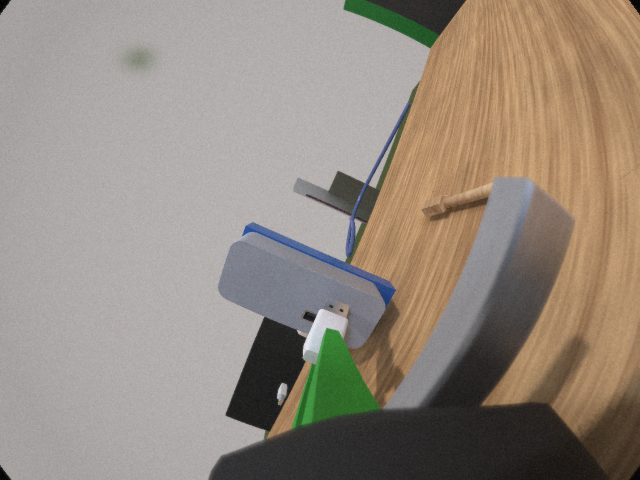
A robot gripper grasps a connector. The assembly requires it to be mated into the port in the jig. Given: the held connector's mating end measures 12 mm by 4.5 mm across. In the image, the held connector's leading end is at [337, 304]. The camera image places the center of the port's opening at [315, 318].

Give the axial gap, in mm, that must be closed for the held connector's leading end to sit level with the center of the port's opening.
2.7 mm
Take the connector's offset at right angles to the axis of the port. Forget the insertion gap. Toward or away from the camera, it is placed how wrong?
Too much toward the camera
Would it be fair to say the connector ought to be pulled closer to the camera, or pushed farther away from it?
pushed
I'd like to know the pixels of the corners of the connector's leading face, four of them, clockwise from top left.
[327, 296], [350, 305], [347, 311], [325, 302]
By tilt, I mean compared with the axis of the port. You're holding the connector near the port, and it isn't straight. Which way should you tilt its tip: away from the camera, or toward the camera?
away
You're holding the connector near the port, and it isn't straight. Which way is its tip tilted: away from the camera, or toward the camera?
toward
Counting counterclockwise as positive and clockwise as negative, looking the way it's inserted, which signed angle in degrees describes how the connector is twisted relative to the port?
6°
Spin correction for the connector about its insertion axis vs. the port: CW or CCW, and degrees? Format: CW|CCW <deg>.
CW 6
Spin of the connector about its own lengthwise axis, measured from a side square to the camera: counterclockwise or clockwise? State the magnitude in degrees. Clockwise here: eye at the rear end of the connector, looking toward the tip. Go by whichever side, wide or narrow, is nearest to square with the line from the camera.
4 degrees clockwise
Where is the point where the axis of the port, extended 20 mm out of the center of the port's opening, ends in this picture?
[314, 340]
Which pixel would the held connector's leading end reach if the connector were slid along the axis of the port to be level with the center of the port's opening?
[337, 301]
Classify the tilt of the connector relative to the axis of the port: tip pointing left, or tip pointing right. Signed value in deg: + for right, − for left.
16
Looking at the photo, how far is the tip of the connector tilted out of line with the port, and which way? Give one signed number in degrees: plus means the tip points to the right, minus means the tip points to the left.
16°
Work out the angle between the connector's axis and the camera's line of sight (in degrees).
42
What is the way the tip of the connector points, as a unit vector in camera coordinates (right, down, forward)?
[0.27, -0.42, 0.87]
